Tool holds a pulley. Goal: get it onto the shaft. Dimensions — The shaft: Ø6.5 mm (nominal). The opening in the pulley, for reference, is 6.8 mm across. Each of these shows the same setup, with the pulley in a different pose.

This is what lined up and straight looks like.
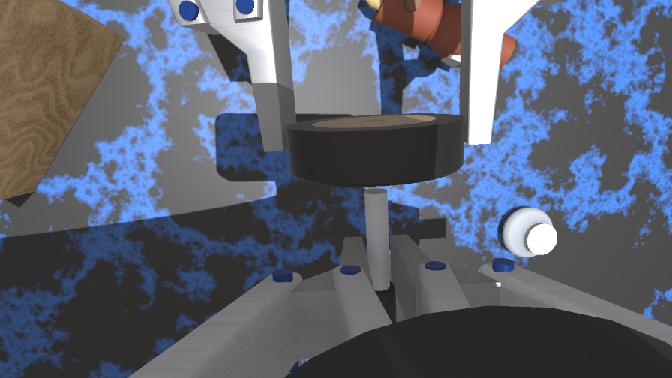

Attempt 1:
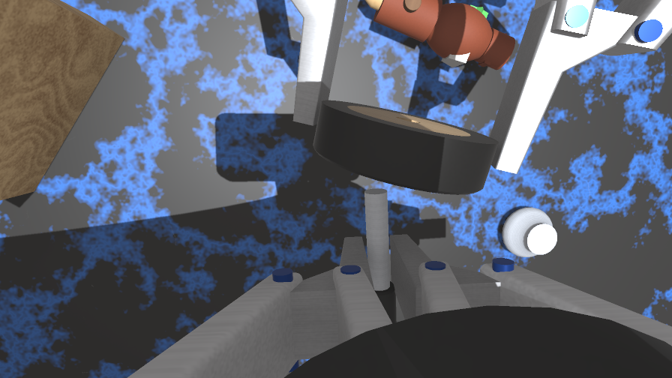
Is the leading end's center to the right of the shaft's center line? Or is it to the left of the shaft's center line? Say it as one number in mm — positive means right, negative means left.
5.9
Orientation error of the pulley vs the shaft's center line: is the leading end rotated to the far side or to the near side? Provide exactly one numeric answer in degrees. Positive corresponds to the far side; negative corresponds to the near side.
1

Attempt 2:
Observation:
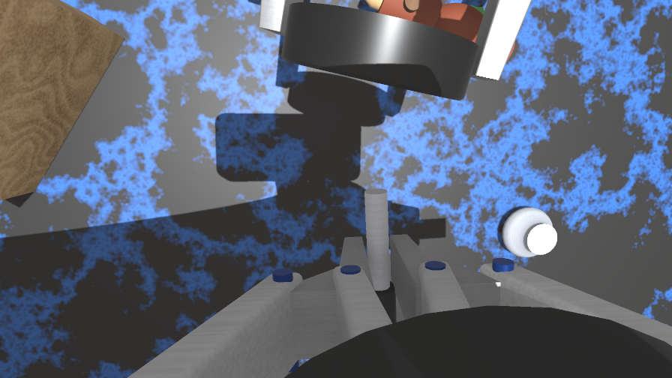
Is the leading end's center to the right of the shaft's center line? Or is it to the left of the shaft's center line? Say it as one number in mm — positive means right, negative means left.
-0.1
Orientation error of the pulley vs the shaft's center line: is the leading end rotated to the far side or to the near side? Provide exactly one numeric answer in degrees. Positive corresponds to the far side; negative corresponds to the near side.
1

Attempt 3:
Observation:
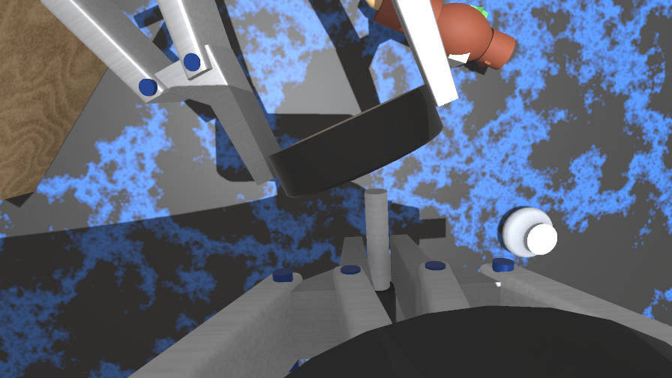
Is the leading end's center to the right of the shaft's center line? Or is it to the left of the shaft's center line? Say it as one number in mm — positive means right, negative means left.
-3.1
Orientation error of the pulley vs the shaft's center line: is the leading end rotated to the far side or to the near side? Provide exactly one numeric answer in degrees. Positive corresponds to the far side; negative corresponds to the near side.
-3
